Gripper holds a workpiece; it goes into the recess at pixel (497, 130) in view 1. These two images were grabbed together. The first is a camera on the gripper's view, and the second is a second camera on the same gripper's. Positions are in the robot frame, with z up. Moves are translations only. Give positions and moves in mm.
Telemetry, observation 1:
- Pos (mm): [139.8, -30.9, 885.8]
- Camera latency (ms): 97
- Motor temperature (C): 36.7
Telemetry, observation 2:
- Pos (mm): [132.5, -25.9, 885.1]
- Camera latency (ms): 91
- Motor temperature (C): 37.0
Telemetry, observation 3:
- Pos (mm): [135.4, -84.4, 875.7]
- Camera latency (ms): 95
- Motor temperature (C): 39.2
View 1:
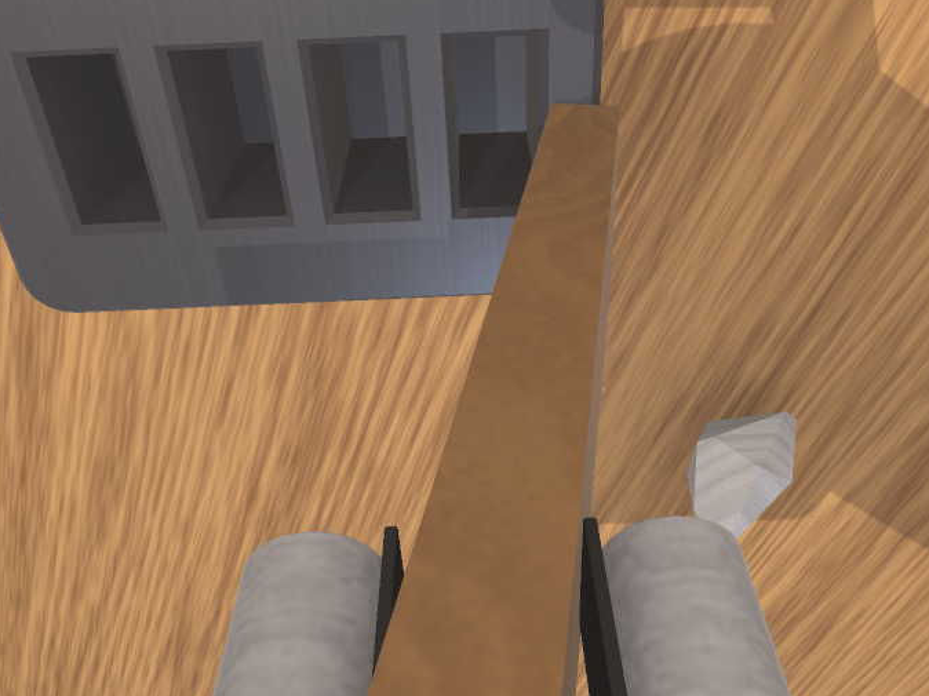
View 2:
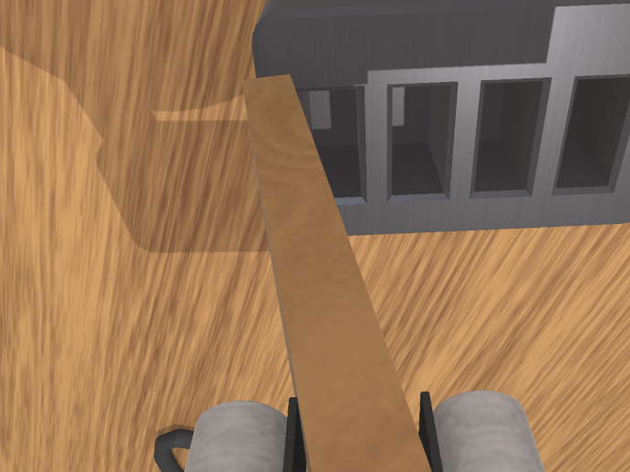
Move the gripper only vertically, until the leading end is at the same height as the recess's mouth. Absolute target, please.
[135.4, -84.4, 872.4]
